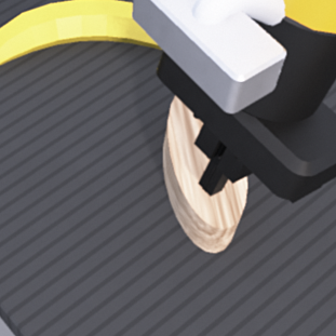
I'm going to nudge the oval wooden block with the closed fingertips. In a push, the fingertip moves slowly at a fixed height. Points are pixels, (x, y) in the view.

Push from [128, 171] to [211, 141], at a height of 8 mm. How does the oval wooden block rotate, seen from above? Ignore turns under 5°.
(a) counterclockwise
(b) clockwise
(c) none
b
